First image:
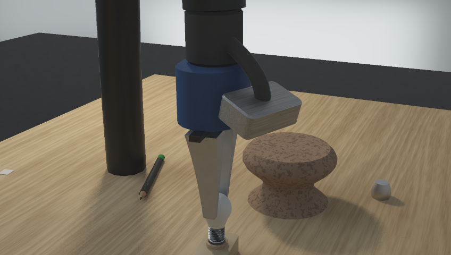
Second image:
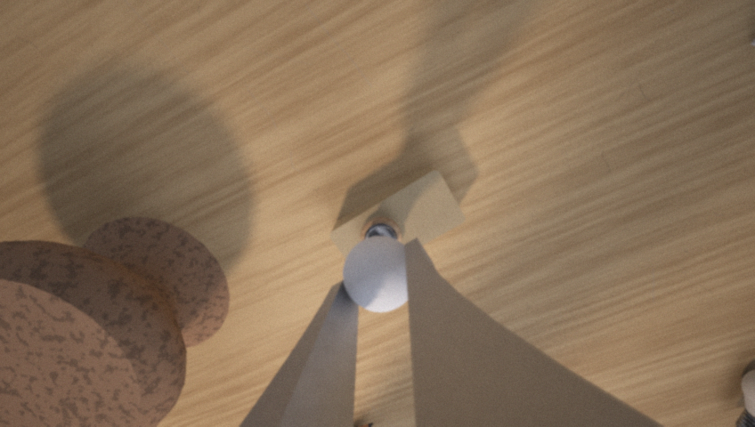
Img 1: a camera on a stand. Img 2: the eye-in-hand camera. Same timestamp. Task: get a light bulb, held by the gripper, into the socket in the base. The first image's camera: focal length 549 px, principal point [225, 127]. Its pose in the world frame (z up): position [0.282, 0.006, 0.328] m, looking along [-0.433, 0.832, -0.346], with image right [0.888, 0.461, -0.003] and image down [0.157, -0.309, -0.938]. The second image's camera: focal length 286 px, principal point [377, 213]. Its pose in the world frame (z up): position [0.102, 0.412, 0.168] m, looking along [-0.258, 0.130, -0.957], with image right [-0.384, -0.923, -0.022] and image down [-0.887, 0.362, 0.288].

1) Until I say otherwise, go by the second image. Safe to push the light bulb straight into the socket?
Yes. It's lined up and straight, so slide it straight in.

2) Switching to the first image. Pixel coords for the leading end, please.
[216, 239]

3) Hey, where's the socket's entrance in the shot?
[216, 240]

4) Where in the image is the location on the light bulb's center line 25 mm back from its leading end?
[216, 217]

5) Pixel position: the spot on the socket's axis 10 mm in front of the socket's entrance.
[216, 232]

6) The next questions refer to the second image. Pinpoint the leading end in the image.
[381, 239]

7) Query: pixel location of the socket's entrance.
[380, 238]

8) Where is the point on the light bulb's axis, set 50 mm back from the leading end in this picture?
[379, 291]

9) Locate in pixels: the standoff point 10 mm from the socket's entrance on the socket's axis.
[380, 246]

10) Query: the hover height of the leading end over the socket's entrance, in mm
1.6 mm

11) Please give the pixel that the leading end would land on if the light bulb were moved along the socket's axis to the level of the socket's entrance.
[381, 238]

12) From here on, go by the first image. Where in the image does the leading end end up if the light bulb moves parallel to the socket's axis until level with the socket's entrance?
[216, 240]
